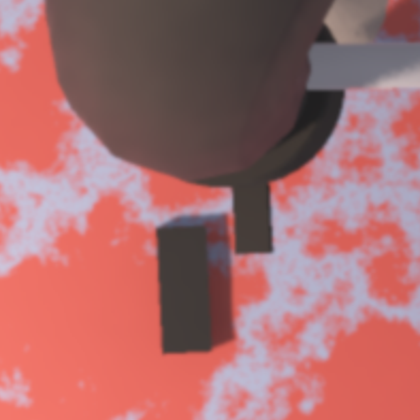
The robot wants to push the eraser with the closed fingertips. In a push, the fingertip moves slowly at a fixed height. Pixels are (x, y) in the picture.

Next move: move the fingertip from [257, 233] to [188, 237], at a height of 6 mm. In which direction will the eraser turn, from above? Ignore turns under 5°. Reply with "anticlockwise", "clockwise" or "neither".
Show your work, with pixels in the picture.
In the picture, it goes mostly left.
The center of mass is at [184, 289].
The push's line passes above the center of mass.
Pushing left, above the center of mass, turns it counterclockwise.
Answer: anticlockwise
